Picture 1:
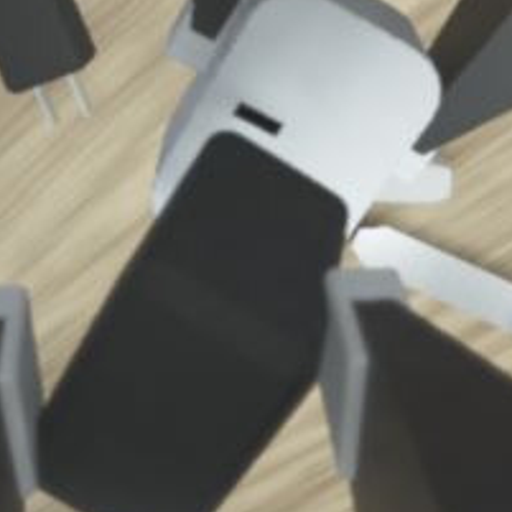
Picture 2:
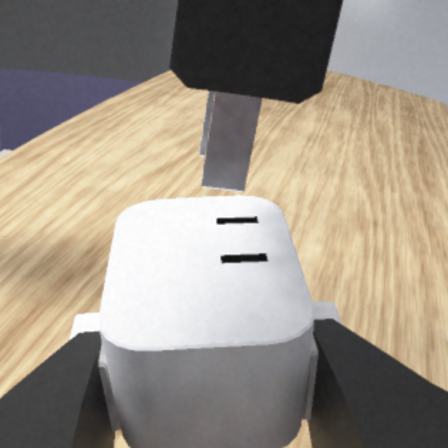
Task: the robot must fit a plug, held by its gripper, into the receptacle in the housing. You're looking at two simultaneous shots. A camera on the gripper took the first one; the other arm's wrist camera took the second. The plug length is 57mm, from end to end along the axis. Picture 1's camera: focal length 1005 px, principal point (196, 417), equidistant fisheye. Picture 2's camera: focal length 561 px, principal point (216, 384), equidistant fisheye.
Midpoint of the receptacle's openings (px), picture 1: (236, 154)
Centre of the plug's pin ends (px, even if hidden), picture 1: (251, 203)
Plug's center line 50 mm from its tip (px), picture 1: (167, 395)
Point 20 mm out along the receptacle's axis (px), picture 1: (233, 215)
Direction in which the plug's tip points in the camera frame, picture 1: [0.21, -0.55, 0.81]
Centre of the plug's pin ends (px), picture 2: (220, 172)
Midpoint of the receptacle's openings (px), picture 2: (240, 238)
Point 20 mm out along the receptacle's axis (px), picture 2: (240, 123)
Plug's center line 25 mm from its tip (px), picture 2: (247, 15)
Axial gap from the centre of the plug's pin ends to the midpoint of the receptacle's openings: 11.8 mm
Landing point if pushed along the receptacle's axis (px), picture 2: (221, 236)
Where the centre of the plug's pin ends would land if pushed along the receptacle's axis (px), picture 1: (252, 168)

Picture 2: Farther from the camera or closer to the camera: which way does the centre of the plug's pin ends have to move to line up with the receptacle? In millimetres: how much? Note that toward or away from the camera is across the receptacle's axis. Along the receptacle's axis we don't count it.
Closer, 0.6 mm

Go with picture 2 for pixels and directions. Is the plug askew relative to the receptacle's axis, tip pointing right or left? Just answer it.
Left

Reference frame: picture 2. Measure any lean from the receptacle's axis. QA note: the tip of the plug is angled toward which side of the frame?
Left

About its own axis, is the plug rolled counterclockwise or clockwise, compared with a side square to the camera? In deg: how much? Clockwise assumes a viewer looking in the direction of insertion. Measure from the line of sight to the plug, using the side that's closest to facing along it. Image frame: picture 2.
Counterclockwise, 6°

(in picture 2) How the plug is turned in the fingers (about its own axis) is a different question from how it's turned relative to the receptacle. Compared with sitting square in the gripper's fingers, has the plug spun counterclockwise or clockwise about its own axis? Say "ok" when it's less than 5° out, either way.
Clockwise
